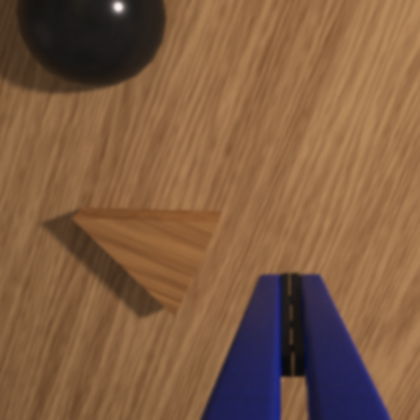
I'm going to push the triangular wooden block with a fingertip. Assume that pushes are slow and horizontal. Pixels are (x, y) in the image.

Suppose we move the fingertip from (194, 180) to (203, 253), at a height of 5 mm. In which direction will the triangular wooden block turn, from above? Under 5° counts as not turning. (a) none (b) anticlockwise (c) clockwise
c
